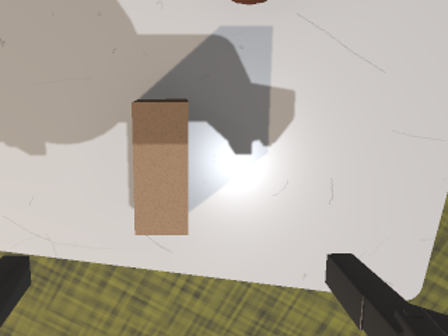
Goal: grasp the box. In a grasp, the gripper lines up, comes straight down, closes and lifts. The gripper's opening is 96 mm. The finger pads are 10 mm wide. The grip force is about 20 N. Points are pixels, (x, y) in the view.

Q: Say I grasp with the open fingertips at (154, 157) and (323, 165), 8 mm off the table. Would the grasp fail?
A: Yes.
